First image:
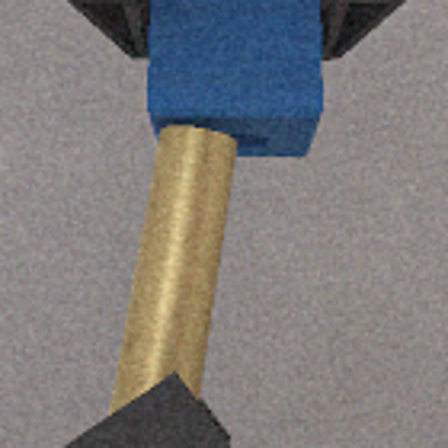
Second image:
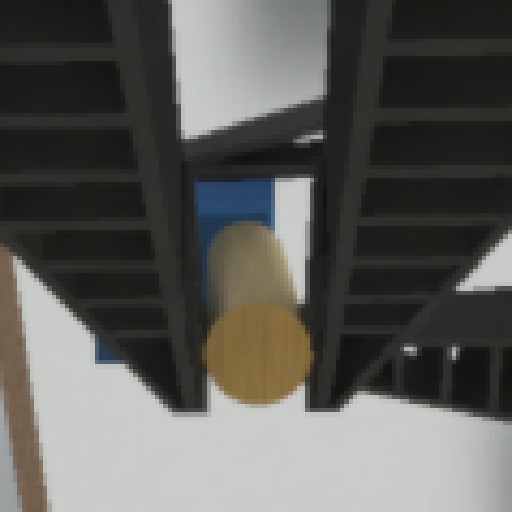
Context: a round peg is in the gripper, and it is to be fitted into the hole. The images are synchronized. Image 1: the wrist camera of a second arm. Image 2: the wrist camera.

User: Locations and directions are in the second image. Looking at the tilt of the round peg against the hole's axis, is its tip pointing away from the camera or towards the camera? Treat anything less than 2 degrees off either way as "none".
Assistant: Away

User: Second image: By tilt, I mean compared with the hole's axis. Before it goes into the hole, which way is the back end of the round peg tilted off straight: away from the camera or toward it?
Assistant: The back end is tilted 8° toward the camera.

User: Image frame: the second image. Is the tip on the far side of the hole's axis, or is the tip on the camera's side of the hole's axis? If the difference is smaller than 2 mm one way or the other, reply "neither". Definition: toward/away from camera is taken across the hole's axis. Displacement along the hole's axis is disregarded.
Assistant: Camera's side
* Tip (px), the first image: [198, 138]
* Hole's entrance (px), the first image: [232, 144]
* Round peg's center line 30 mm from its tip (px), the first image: [165, 340]
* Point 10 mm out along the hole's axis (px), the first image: [232, 203]
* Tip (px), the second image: [246, 260]
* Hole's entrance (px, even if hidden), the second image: [157, 288]
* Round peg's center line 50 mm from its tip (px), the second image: [256, 344]
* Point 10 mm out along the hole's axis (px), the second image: [153, 311]
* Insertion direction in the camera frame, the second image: [-0.01, -0.41, 0.91]
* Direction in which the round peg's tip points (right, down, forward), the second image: [-0.03, -0.28, 0.96]
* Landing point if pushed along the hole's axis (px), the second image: [246, 255]
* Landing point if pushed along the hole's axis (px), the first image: [199, 122]

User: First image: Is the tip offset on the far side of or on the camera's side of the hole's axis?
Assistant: Camera's side

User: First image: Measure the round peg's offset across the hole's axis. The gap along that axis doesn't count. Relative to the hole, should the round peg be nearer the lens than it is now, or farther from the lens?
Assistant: Farther
